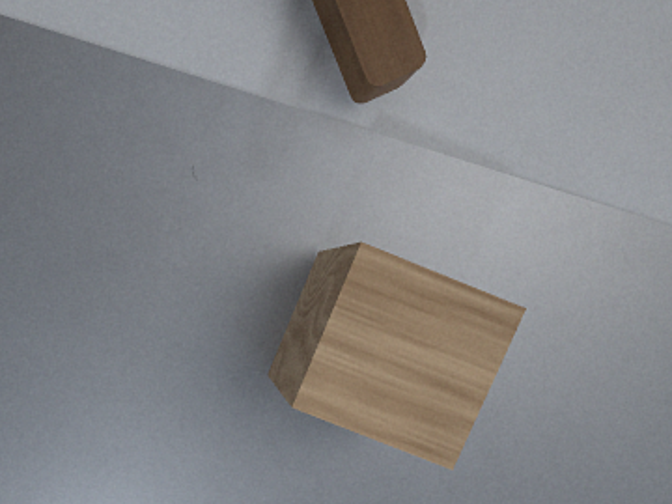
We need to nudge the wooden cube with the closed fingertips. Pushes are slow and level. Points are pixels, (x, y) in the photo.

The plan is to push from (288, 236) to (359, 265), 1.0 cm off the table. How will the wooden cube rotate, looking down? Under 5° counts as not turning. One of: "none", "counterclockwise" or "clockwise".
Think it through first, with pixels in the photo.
In the photo, it goes mostly right.
The center of mass is at (376, 346). Projected to the push's height, it's at (360, 340).
The push's line passes above the center of mass.
Pushing right, above the center of mass, turns it clockwise.
Answer: clockwise
